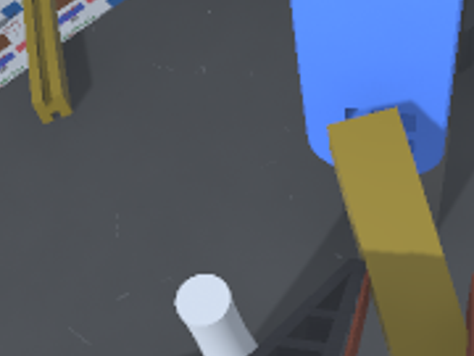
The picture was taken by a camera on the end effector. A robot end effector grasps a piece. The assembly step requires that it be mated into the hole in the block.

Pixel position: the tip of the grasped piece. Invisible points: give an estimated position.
[361, 129]
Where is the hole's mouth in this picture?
[380, 132]
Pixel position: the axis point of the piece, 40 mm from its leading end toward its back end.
[416, 309]
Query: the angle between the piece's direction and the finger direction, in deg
56°
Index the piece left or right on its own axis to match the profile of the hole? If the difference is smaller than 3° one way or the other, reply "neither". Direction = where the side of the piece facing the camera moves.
neither
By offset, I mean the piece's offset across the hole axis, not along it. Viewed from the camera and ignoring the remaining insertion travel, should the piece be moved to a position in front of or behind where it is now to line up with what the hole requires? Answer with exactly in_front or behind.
behind
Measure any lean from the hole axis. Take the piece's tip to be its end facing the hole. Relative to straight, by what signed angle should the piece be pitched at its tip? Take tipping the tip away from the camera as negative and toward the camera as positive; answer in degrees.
-13°
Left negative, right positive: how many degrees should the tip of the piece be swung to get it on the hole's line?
25°
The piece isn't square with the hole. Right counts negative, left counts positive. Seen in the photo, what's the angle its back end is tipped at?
-25°
